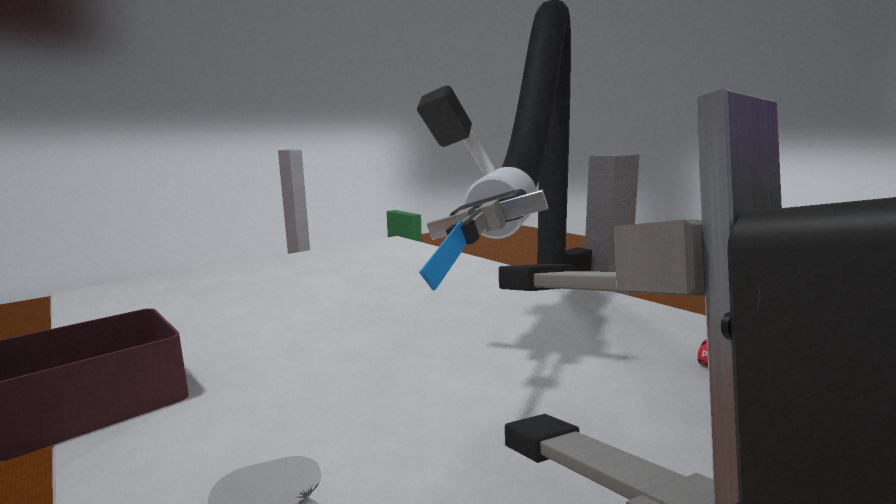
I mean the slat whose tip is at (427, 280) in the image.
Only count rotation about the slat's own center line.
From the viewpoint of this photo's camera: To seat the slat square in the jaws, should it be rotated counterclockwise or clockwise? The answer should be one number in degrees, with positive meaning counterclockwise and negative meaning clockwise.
-16

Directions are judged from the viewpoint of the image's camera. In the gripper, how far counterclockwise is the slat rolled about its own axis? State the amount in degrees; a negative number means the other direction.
16
